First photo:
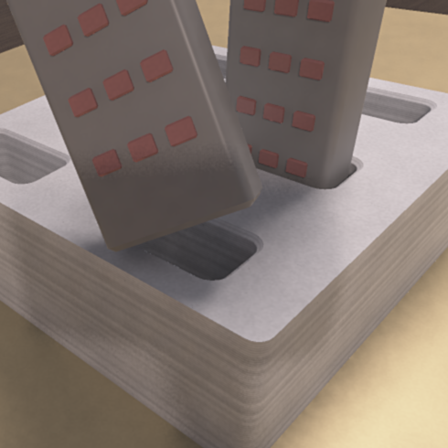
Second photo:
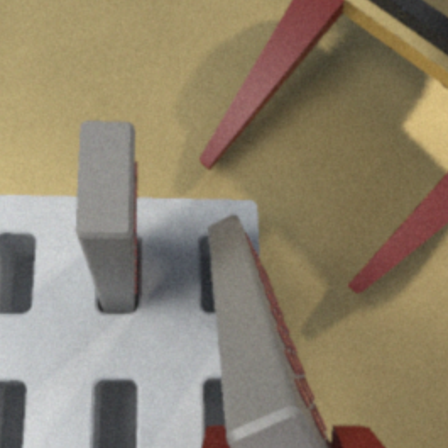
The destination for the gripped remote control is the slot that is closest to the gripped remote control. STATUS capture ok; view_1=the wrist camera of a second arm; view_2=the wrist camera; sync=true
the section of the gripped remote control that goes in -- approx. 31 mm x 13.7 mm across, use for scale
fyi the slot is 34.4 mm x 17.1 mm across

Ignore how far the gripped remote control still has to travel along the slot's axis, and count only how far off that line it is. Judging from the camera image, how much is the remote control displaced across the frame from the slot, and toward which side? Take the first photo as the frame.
2 mm toward the right
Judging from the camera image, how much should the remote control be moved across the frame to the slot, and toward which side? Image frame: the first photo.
2 mm toward the left
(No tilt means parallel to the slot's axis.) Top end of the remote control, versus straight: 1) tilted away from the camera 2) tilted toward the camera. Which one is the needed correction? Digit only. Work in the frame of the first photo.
2
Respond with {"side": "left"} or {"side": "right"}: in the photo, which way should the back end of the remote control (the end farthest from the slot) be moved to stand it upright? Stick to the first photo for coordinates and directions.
{"side": "right"}
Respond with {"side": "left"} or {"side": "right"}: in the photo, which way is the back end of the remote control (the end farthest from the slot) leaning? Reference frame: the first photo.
{"side": "left"}
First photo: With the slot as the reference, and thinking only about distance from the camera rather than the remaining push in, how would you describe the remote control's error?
Closer to the camera than the target
